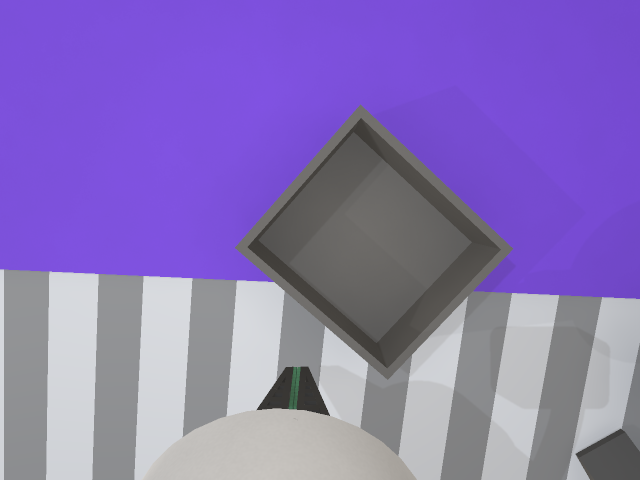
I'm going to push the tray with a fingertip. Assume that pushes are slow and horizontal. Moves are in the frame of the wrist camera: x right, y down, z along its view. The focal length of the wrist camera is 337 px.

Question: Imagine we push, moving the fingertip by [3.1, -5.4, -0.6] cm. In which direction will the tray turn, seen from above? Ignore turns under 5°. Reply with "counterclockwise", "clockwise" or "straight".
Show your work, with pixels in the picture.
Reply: The push goes from [297, 375] to [362, 264].
In the picture, it goes mostly up.
The center of mass is at [367, 243]. Projected to the push's height, it's at [372, 246].
The push's line passes through the center of mass.
Pushing up, through the center of mass, slides it with almost no turn.
Answer: straight

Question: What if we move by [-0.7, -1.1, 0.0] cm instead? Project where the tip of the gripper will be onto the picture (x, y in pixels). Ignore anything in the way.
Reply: [283, 354]

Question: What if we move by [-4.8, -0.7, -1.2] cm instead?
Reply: [187, 371]

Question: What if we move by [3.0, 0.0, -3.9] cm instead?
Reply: [370, 417]

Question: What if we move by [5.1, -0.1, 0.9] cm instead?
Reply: [397, 365]
